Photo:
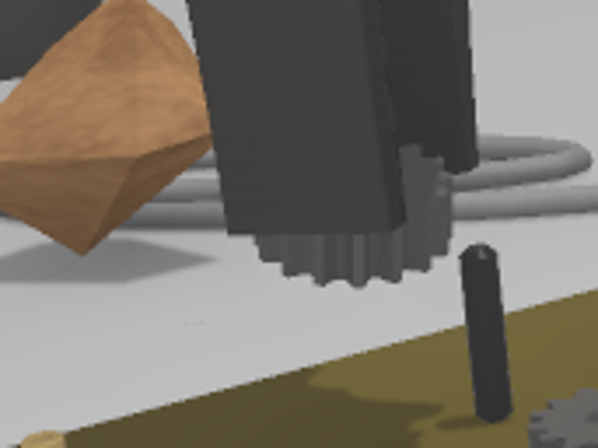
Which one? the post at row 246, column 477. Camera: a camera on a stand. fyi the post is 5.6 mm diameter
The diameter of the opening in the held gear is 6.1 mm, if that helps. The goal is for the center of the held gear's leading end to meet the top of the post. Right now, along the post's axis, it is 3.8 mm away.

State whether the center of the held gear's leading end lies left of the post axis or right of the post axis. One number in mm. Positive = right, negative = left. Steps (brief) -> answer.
Leading end at (353,239), post at (477,246)
Gap along the axis ≈ 3.8 mm
Pushed straight on, it lands at (356,265)
Its miss has a component of 122.6 px left
Scale that way ≈ 7.08 px/mm
Offset = 122.6 / 7.08 = 17.3 mm
Answer: -17.3
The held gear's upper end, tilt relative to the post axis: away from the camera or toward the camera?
Toward
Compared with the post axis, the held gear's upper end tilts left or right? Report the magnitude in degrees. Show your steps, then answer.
Leading end at (353,239)
10 mm back along its center line: (353,176)
If it were straight, that would be at (345,170)
The difference has a component of 7.3 px right
At about 7.22 px/mm, that's 7.3 / 7.22 = 1.0 mm
Its upper end leans asin(1.0 / 10) = 6° that way, so its leading end points left
Answer: Right, 6°
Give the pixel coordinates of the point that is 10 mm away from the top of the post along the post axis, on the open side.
(470,179)
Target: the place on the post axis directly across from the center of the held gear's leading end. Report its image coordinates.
(474,221)
